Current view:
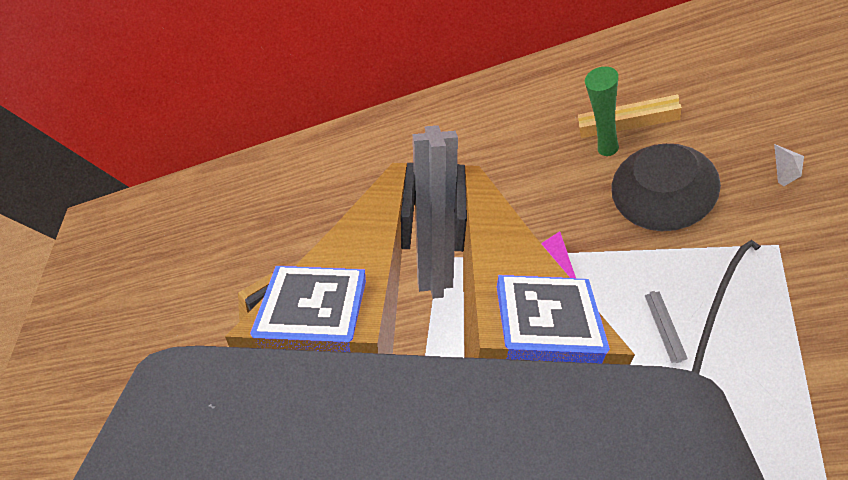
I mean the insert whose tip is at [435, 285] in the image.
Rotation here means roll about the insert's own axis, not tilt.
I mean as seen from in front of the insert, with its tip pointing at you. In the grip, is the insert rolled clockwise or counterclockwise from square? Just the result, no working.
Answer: Clockwise
